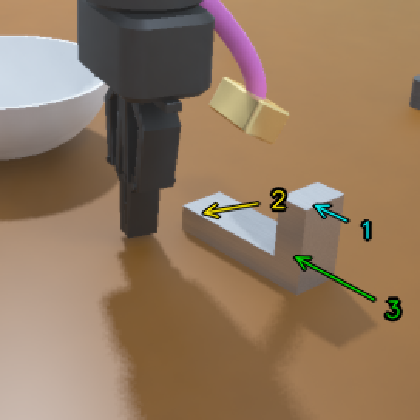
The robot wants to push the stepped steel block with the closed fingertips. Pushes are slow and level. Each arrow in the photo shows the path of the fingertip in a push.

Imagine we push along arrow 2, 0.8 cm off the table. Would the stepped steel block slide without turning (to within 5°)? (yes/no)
no

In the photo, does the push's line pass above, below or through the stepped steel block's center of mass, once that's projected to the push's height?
Above it

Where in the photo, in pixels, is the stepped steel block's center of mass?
(271, 235)

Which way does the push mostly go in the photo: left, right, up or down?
left

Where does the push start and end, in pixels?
From (257, 203) to (205, 212)
